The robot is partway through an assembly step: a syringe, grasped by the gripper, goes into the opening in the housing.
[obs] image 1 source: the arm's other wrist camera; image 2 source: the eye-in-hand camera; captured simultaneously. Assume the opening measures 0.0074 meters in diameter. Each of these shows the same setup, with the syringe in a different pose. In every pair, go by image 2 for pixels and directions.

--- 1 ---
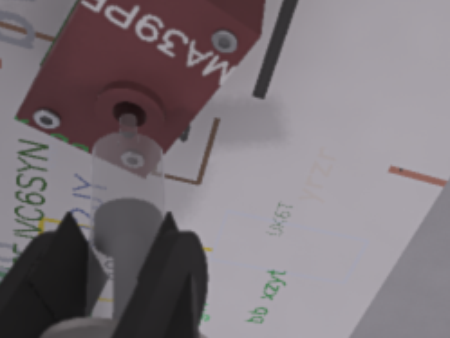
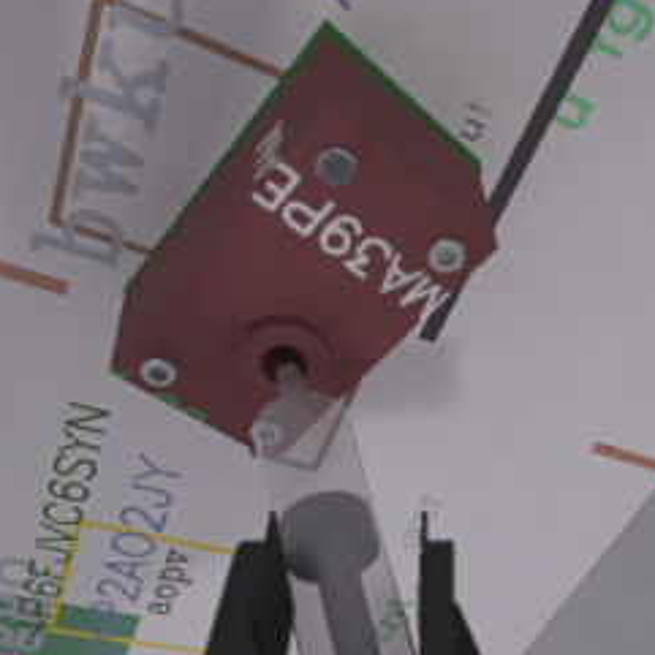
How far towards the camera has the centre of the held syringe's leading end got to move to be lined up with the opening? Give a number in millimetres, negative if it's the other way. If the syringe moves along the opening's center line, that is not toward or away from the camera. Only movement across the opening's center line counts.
-1
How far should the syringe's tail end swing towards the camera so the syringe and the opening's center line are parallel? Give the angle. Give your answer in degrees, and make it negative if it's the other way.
5
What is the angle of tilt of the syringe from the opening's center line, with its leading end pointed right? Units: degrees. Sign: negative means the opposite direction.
-10
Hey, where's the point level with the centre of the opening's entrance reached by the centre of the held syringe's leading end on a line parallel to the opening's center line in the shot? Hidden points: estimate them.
(288, 358)

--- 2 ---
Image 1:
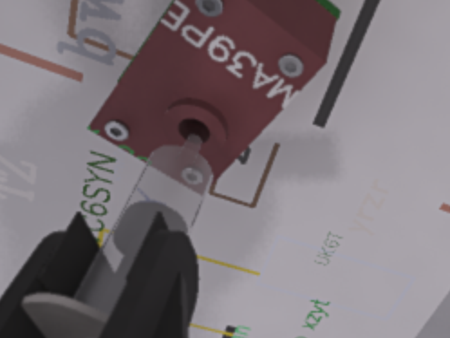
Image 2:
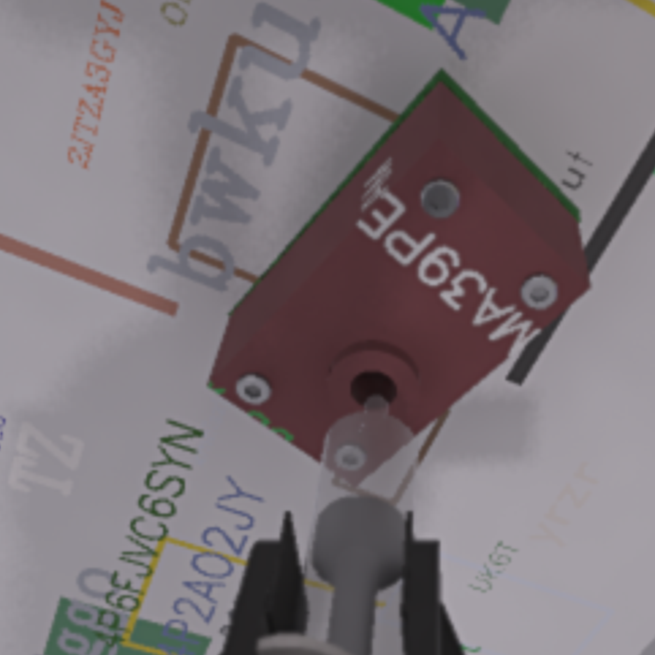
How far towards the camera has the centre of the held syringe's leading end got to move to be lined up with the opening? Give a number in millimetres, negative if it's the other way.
1
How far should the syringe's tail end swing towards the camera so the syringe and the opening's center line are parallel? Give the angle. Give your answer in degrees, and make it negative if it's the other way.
0
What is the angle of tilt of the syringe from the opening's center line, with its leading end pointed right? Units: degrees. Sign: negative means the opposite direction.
0
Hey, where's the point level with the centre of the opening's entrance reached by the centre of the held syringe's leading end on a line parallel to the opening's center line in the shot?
(377, 395)

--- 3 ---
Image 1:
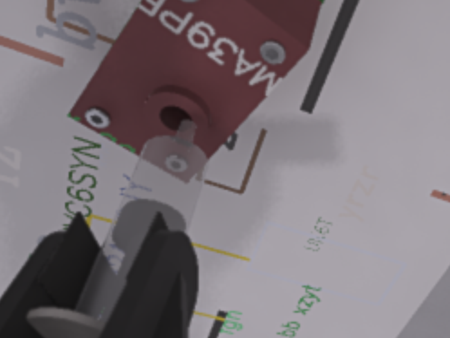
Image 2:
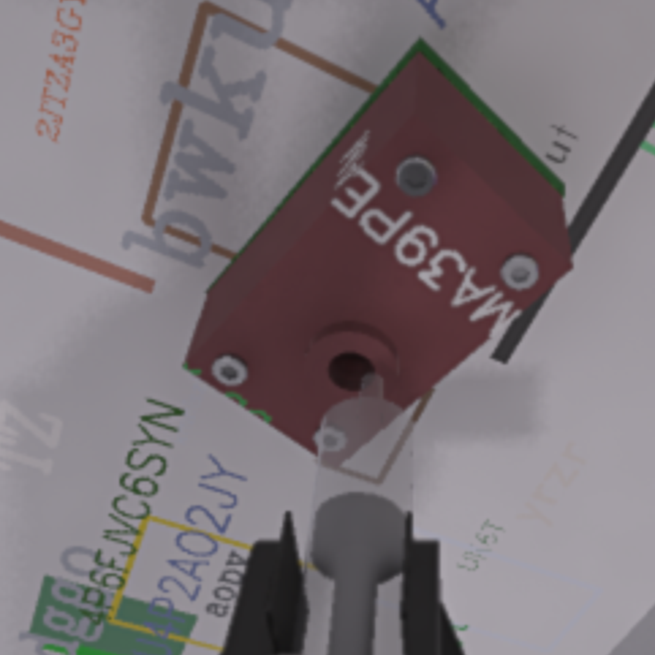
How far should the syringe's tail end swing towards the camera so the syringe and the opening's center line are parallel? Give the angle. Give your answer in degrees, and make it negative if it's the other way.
4
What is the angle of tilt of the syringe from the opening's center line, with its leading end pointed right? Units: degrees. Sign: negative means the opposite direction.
-1
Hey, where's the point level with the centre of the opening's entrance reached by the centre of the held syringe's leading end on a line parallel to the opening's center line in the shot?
(373, 373)

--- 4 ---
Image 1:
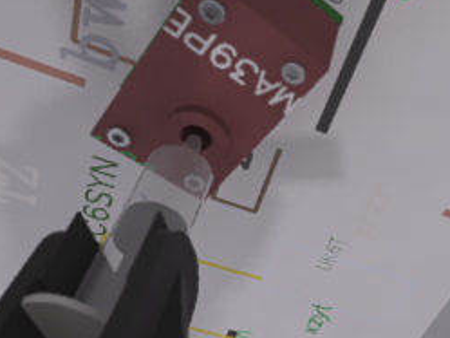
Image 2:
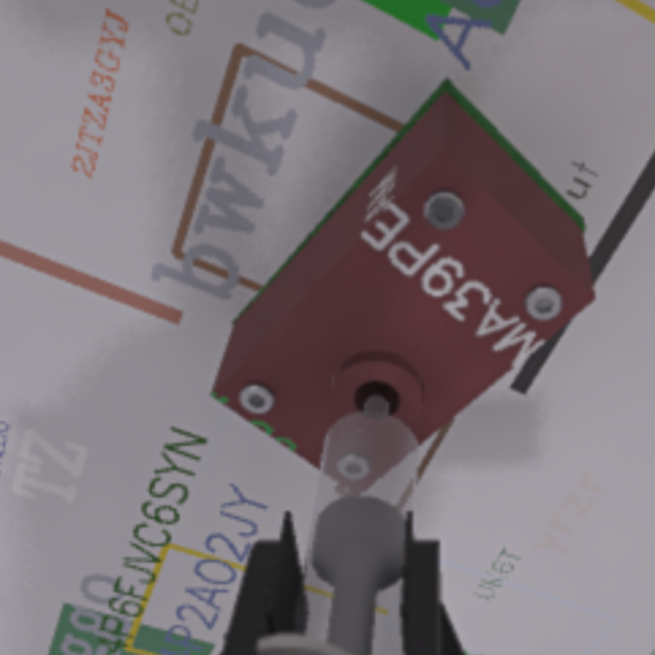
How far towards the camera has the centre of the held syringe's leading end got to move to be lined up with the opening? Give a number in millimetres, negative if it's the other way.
0
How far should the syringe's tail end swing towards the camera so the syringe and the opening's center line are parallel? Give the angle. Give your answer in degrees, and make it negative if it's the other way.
0
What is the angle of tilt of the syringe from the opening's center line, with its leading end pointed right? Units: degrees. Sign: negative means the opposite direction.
0
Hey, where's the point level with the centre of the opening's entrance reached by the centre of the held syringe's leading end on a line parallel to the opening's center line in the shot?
(377, 400)
